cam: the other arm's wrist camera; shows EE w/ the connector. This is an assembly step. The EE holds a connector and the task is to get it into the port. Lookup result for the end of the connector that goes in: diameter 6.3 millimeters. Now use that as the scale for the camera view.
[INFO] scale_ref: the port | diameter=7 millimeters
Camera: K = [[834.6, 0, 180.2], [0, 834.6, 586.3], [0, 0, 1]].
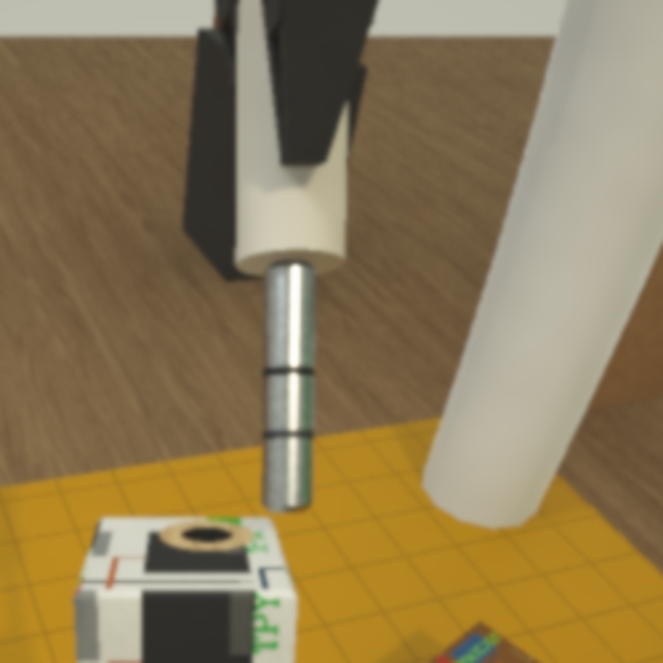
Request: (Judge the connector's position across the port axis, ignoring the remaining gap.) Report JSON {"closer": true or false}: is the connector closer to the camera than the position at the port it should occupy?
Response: {"closer": true}
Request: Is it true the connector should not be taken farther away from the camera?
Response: No
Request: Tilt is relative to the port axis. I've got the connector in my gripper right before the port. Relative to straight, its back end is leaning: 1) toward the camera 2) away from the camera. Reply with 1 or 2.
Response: 2
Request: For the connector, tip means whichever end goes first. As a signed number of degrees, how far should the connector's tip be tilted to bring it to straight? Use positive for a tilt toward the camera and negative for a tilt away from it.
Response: -15°
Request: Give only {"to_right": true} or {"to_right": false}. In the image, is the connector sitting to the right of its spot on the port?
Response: {"to_right": true}
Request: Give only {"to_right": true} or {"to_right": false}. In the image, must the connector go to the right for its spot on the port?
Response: {"to_right": false}
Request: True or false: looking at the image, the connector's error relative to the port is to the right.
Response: True
